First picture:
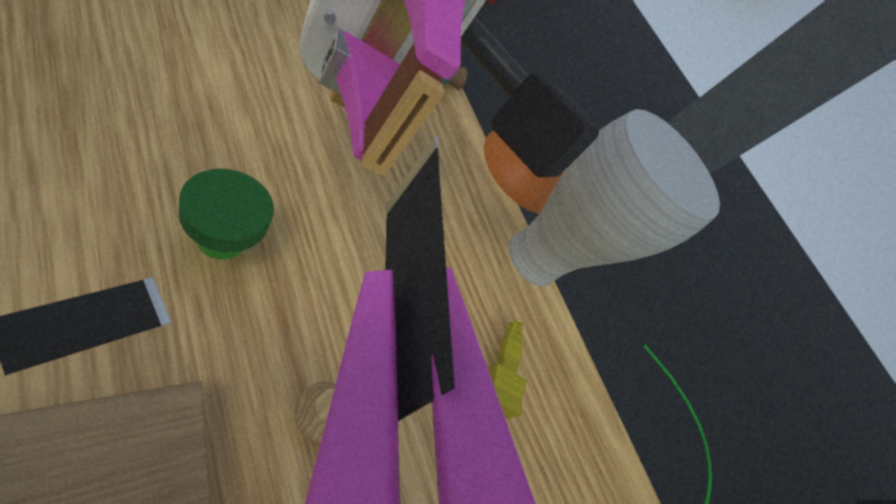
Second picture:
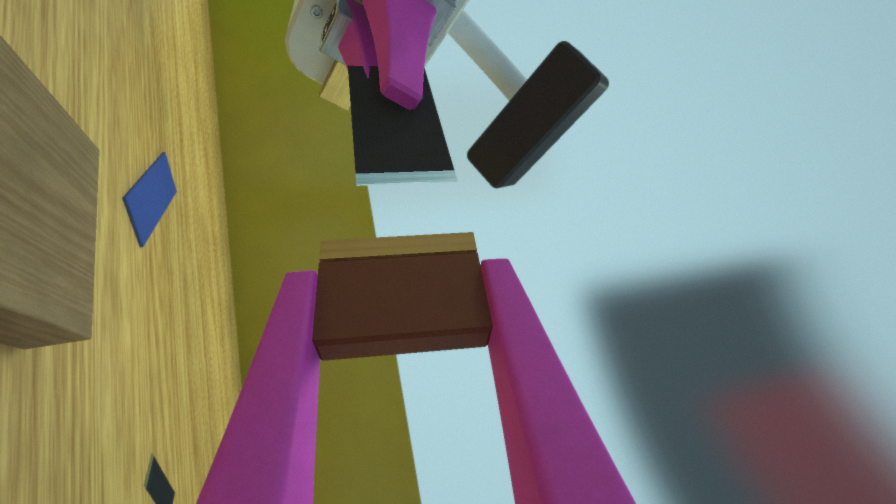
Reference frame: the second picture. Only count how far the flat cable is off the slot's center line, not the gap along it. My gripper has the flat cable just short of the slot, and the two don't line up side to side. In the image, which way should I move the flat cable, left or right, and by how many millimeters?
Left, 3 mm

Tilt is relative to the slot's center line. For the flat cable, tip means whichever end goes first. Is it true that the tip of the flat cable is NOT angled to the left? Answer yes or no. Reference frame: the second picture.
yes

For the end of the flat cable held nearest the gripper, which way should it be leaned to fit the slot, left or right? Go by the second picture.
right

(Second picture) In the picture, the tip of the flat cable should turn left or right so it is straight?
left
